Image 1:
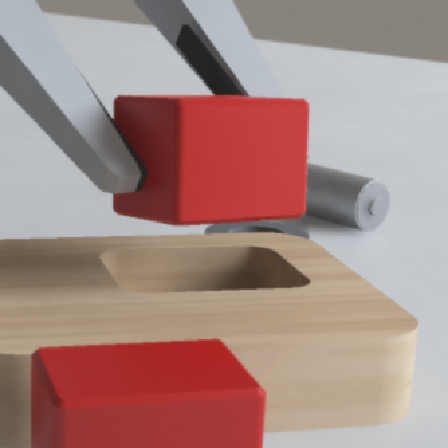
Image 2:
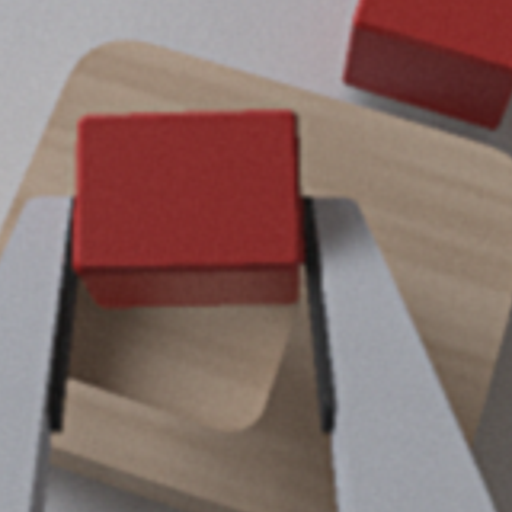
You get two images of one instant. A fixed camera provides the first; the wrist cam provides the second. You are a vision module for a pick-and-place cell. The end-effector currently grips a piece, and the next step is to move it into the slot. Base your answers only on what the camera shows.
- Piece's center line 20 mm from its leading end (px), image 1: [211, 107]
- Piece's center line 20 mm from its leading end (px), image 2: [188, 192]
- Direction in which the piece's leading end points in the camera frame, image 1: [-0.02, 0.98, 0.20]
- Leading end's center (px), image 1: [208, 216]
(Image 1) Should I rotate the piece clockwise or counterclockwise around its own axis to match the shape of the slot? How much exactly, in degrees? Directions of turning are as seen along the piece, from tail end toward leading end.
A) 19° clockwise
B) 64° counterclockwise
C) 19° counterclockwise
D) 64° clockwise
A
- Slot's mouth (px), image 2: [167, 312]
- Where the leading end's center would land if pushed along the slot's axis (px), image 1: [205, 281]
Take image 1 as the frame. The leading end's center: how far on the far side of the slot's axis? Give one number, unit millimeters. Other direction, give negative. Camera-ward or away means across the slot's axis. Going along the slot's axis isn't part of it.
-9.0
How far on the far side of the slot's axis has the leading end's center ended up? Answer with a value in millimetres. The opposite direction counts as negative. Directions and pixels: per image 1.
-9.0
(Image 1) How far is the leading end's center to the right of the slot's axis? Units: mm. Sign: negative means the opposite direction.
0.7
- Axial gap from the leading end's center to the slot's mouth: 12.7 mm
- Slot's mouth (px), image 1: [202, 268]
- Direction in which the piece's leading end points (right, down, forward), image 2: [0.06, 0.28, 0.96]
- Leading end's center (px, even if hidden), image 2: [197, 233]
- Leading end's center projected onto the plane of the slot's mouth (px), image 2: [197, 264]
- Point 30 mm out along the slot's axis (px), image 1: [209, 114]
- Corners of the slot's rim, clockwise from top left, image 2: [88, 191], [313, 263], [252, 441], [18, 361]
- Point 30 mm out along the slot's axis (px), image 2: [160, 238]
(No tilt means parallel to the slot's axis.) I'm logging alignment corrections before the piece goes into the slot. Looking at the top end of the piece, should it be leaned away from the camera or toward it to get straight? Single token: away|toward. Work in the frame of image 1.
toward
